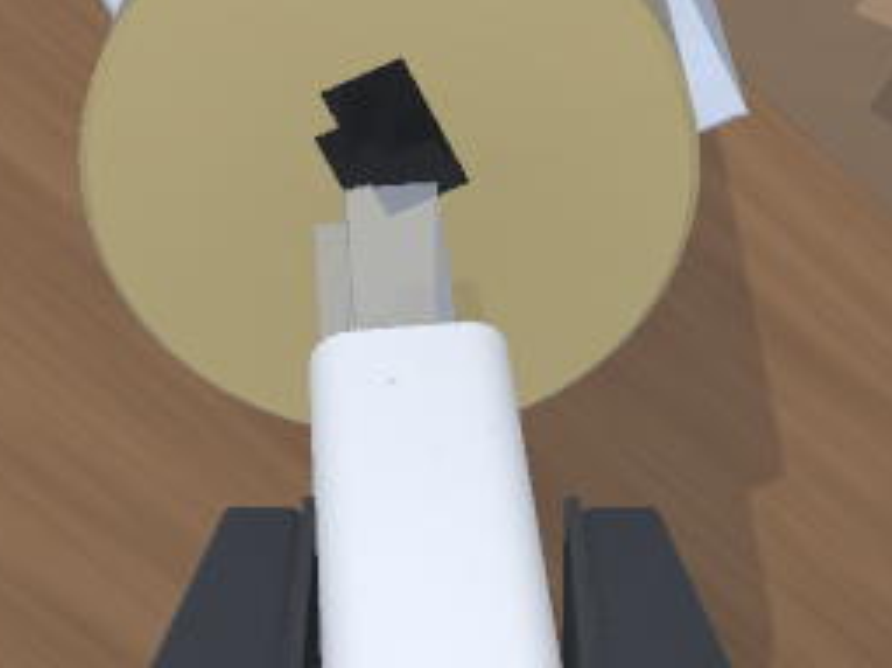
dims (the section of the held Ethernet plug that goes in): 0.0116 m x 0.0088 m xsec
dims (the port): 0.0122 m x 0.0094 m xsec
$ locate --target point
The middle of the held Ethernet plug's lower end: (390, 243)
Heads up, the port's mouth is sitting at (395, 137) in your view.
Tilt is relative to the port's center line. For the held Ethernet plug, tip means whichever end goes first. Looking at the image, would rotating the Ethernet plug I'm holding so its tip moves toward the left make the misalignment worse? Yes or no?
Yes
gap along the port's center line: 10 mm
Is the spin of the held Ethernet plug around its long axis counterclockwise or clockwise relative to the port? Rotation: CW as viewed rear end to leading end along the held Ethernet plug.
clockwise
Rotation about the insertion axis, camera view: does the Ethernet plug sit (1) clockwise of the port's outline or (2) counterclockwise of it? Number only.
1
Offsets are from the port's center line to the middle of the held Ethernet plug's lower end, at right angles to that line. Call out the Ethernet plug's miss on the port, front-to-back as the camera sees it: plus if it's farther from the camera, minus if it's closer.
+3 mm
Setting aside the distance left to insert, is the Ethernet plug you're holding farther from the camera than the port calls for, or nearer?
Farther
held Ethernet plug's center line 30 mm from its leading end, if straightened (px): (374, 550)
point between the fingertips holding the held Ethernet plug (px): (441, 575)
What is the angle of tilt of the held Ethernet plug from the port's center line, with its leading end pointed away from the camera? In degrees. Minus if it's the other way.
-10.9
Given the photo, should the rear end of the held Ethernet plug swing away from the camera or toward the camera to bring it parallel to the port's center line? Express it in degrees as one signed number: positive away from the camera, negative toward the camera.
-10.9
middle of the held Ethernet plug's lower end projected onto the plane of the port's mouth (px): (394, 166)
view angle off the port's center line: 31.0 degrees
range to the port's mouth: 14.9 cm
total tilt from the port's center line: 12.8 degrees
